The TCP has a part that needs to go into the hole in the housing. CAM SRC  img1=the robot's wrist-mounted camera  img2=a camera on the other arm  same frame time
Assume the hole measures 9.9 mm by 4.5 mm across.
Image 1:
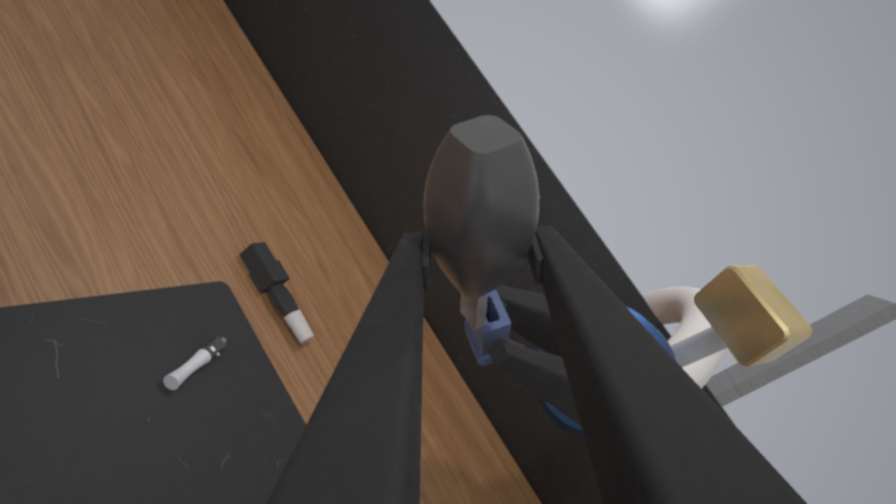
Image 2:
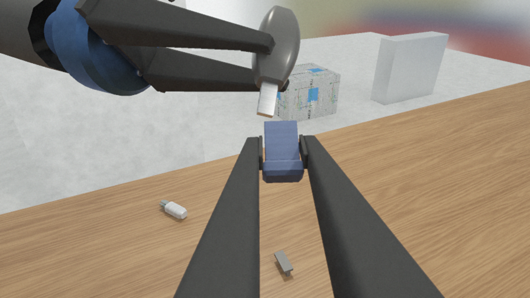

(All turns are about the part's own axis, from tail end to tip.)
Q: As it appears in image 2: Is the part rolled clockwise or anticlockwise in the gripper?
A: Clockwise

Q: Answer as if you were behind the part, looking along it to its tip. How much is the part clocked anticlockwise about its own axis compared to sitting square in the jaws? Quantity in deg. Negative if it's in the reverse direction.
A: 31
